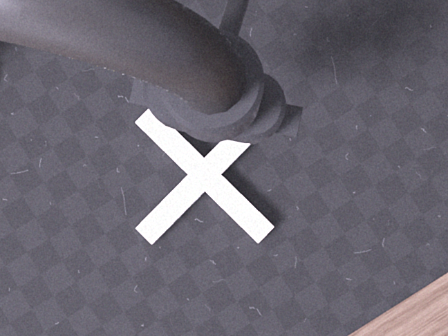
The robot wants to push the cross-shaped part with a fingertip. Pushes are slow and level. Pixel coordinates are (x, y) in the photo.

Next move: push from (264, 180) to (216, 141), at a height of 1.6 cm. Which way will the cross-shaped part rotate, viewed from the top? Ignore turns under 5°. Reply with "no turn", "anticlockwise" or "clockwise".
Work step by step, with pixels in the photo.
In the photo, it goes mostly left.
The center of mass is at (204, 174).
The push's line passes above the center of mass.
Pushing left, above the center of mass, turns it counterclockwise.
Answer: anticlockwise
